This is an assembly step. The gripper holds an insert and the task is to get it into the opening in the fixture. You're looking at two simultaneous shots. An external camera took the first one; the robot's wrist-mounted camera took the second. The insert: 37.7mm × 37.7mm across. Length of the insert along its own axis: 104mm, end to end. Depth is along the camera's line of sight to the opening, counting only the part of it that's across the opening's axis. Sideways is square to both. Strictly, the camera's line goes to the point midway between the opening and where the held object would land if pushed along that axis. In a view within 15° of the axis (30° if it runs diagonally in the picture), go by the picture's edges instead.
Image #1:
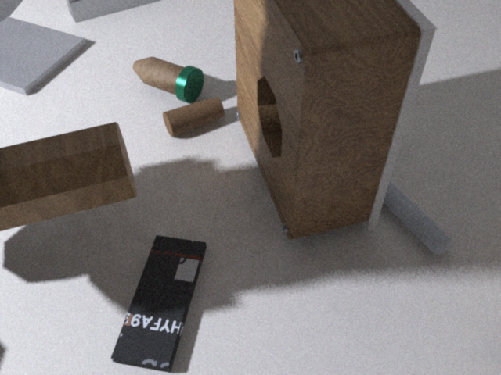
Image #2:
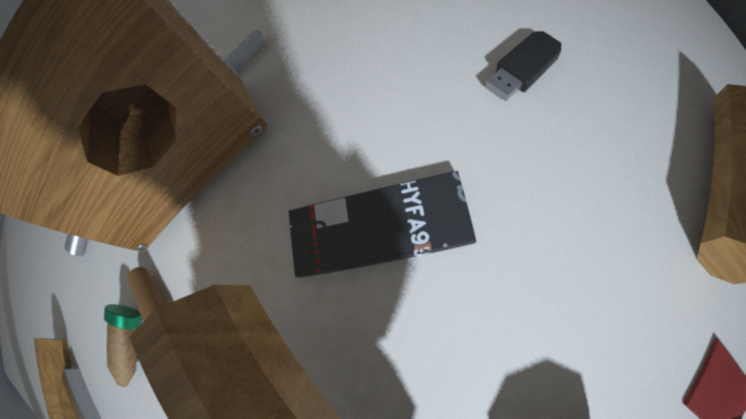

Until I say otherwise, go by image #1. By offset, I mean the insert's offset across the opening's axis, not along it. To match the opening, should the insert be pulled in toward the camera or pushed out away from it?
Pulled in
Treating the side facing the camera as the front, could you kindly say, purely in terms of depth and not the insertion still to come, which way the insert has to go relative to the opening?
Toward the front
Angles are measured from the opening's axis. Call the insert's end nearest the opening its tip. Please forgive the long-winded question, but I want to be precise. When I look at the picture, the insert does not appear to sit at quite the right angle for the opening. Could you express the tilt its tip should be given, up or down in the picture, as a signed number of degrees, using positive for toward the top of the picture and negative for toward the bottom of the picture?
-1.9°
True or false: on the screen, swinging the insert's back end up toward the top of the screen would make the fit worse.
False
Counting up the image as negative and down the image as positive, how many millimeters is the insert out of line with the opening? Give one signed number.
+6 mm
